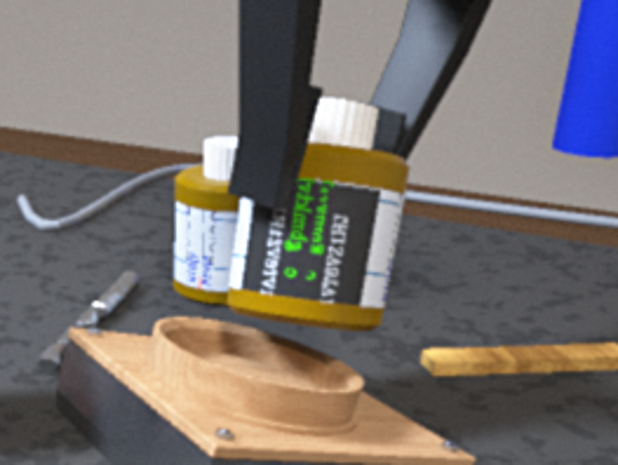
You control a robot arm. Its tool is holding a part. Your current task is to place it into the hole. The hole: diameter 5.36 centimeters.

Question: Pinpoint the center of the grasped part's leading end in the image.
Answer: (302, 320)
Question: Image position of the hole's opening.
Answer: (259, 352)
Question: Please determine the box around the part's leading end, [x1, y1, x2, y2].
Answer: [233, 310, 372, 331]
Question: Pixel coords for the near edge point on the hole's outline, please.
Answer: (250, 374)
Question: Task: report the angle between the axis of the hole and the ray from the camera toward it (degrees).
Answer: 77
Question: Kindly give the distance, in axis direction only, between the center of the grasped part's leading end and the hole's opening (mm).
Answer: 8.7
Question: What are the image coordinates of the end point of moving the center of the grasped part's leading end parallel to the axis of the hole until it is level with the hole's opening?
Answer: (293, 348)
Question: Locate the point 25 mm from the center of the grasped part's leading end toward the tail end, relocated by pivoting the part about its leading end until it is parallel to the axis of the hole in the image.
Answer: (328, 234)
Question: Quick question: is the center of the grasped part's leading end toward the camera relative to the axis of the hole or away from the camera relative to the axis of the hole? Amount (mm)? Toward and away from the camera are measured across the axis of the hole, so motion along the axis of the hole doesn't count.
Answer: Can't tell exactly from this view: probably between 8.0 mm away and 21.0 mm away. I'd look again from closer, or from another side.
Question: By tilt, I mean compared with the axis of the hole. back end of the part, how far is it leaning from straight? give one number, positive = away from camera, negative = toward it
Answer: +7°
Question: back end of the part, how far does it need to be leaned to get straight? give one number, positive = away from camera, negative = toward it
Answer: -7°
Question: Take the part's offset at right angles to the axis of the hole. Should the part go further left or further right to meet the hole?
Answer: left
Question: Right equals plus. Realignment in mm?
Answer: -9.1 mm
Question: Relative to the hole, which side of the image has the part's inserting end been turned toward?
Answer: Right
